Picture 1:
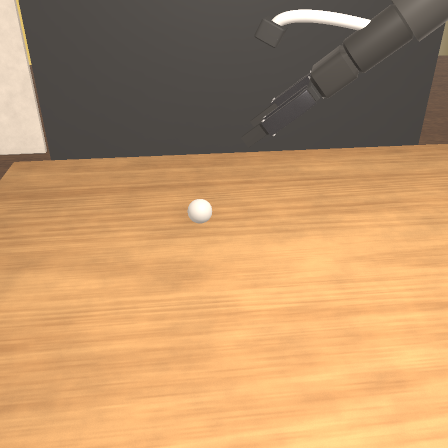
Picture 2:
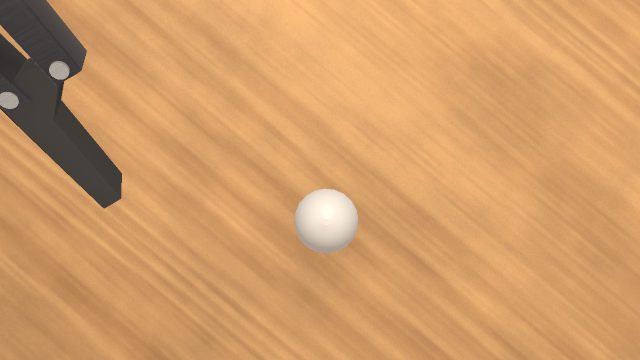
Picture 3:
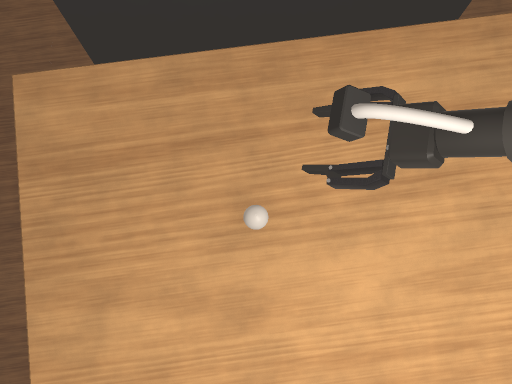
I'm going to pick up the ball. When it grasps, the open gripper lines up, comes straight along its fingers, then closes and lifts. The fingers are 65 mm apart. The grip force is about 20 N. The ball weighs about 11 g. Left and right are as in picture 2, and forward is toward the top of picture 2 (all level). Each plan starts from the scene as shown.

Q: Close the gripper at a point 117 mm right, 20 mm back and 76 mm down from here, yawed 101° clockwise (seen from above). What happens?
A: A finger hits the ball on the way in.

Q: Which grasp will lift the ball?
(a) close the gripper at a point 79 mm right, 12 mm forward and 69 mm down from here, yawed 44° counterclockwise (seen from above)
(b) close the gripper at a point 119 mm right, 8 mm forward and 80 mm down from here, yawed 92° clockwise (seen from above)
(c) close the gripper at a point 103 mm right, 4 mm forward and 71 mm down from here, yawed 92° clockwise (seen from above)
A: (c)

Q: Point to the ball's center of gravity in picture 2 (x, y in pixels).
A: (326, 220)

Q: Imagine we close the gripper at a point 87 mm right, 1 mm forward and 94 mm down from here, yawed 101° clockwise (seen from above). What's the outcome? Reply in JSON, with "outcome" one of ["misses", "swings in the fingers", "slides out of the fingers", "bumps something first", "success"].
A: {"outcome": "bumps something first"}

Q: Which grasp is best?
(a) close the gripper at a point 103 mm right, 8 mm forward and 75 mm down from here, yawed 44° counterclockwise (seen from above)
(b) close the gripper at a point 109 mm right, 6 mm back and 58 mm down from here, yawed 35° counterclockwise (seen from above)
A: (a)

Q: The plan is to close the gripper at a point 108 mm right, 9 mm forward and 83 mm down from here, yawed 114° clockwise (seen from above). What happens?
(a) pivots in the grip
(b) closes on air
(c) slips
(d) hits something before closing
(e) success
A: e

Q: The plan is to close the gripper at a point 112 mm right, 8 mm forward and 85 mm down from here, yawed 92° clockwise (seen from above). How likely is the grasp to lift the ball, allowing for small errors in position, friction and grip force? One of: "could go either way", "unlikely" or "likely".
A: likely

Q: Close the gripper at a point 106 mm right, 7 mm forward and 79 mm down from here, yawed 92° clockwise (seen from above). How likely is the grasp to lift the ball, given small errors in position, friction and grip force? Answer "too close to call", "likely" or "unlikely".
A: likely

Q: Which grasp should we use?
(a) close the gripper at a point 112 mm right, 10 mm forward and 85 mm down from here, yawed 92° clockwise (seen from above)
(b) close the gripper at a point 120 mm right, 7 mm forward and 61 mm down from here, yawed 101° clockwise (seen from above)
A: (a)

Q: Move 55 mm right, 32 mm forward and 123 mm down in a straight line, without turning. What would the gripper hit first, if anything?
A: The table

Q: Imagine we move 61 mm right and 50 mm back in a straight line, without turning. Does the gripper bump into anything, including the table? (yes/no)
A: no
